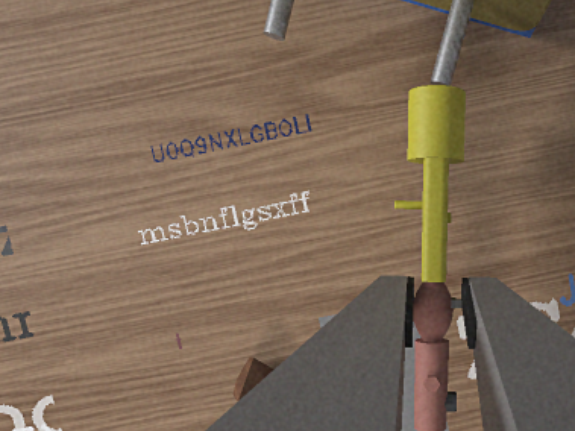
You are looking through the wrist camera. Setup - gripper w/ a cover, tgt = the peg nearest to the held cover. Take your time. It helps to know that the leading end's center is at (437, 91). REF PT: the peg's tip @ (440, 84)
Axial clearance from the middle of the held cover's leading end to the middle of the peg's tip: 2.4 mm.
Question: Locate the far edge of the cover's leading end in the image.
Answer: (435, 98)

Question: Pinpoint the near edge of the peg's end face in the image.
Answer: (440, 82)

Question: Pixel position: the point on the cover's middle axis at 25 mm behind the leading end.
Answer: (435, 182)

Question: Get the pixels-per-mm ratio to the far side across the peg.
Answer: 0.9

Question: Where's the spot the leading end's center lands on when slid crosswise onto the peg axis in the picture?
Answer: (437, 93)

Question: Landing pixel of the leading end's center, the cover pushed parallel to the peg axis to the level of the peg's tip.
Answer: (439, 83)

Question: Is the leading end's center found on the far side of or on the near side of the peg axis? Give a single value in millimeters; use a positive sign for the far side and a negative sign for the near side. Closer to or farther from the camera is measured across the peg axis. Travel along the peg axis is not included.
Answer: -1.4

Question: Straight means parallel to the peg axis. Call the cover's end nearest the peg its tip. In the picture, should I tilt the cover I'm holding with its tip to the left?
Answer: No

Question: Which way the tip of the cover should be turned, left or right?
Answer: It should be turned to the right.

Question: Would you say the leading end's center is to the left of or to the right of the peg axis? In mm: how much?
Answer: 0.3 mm left
